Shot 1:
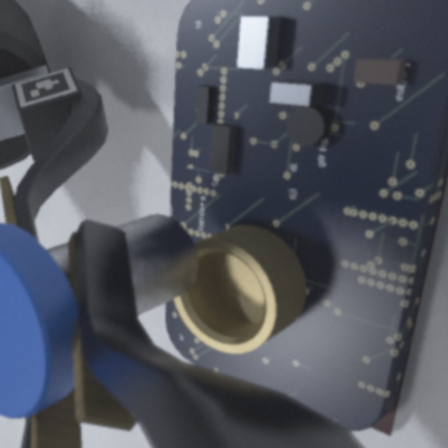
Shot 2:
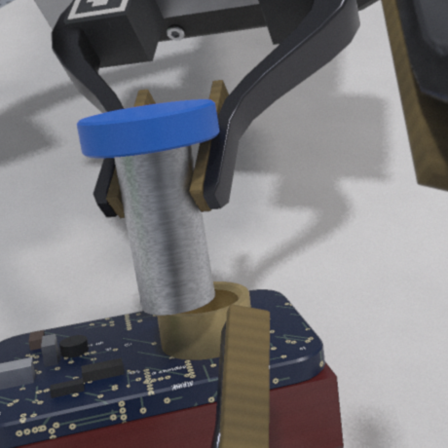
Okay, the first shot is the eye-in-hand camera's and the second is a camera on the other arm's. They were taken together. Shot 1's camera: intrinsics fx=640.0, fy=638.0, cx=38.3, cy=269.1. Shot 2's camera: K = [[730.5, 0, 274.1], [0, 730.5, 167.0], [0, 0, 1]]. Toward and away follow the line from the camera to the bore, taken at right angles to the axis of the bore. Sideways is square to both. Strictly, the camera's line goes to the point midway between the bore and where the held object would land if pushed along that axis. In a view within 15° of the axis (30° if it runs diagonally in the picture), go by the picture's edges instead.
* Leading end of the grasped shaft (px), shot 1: [162, 256]
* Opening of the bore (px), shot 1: [220, 297]
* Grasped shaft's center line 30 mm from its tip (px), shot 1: [29, 309]
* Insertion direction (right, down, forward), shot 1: [0.75, -0.29, 0.59]
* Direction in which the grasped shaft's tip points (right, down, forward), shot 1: [0.75, -0.26, 0.61]
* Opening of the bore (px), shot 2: [202, 297]
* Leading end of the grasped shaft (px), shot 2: [178, 300]
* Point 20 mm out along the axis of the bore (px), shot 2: [191, 208]
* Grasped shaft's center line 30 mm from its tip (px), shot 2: [153, 153]
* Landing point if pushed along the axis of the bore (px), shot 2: [180, 318]
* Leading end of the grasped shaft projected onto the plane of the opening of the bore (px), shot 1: [176, 249]

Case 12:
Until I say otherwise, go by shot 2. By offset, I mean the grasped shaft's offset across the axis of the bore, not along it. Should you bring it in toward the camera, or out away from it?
Out away from it

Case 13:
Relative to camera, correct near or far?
Far

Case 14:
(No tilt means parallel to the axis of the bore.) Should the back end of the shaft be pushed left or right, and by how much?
Right, 2°

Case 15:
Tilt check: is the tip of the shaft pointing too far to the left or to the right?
right
